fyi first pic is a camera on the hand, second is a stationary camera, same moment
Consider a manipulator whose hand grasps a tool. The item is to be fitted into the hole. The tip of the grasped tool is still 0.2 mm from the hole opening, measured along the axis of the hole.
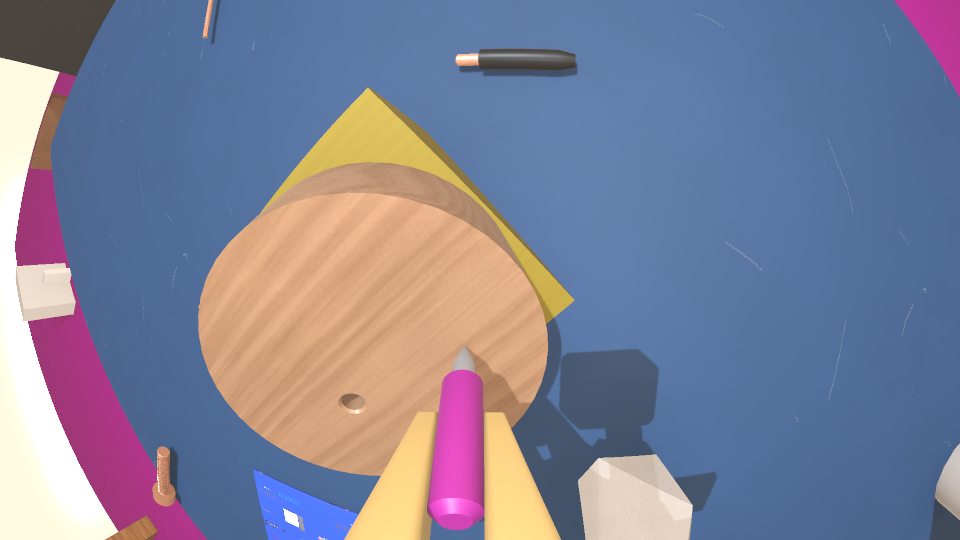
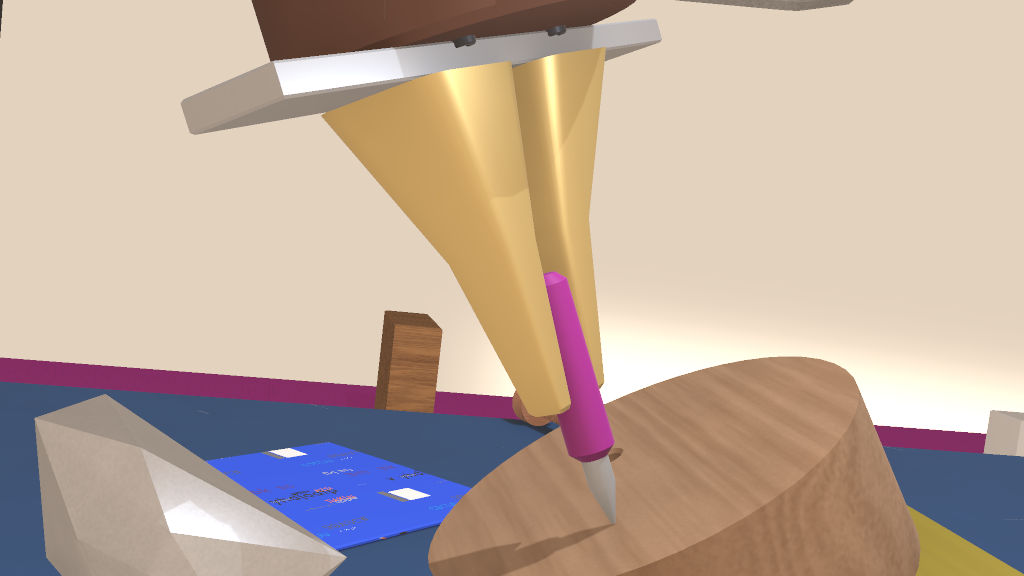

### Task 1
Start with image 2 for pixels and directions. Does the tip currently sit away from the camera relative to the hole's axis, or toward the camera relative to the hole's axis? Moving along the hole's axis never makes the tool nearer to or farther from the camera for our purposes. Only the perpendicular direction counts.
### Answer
Toward
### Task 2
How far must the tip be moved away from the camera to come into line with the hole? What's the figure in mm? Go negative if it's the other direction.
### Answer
+40
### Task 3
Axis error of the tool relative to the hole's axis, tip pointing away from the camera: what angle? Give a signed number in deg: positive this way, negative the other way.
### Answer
-5
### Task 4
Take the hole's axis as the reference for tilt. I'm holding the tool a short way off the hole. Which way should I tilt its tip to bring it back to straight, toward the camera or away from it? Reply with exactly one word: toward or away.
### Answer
away
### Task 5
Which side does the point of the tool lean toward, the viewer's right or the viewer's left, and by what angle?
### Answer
The viewer's left, 8°
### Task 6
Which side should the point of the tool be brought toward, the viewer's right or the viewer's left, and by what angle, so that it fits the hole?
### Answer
The viewer's right, 8°
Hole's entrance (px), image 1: (352, 403)
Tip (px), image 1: (464, 347)
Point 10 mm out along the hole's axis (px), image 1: (349, 428)
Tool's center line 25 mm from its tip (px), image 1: (461, 409)
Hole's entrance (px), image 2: (605, 457)
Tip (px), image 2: (613, 523)
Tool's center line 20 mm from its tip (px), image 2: (587, 433)
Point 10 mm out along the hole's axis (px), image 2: (589, 421)
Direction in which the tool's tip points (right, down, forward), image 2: [0.28, 0.95, 0.09]
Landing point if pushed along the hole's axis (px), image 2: (613, 524)
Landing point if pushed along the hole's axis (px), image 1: (464, 346)
